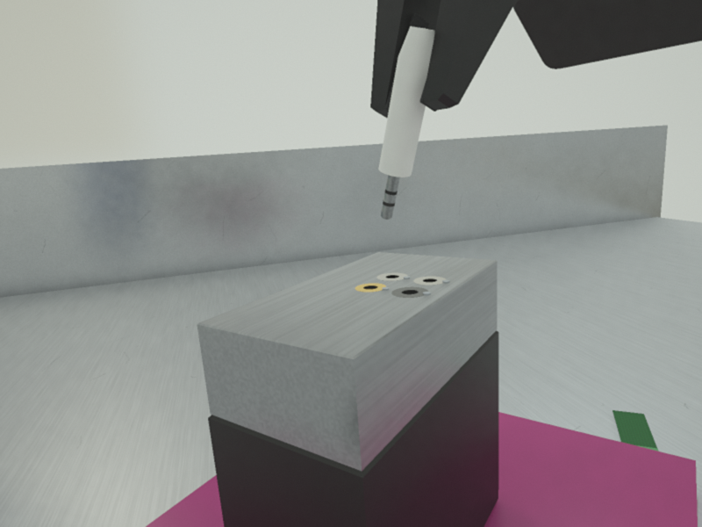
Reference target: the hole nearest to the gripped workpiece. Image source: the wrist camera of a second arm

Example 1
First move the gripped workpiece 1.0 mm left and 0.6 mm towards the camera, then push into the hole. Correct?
Not yet. That move goes the wrong way. Tilt the gripped workpiece's upper end 13° left and 15° away from the camera, pivoting on its tip. Shift the gripped workpiece 1.0 mm right and 0.6 mm towards the camera. Then push it straight in.

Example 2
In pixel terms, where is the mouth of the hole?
(392, 276)

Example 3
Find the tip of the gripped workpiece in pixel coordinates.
(386, 217)

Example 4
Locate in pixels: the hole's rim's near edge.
(392, 278)

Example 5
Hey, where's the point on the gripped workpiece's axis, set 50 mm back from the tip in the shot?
(422, 28)

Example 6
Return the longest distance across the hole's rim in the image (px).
14 px

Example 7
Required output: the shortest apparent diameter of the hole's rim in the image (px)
4 px

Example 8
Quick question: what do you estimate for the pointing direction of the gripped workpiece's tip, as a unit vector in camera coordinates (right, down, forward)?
[-0.14, 0.87, 0.47]

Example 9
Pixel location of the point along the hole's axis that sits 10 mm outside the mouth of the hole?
(390, 243)

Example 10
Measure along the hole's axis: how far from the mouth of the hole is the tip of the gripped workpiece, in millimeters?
17.7 mm

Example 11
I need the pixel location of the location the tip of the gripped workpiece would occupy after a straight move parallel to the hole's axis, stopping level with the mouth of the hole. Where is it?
(389, 276)

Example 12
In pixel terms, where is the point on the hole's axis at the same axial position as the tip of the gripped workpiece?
(389, 217)

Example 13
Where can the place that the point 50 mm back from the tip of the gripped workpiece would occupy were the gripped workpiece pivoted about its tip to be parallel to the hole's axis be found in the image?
(376, 32)
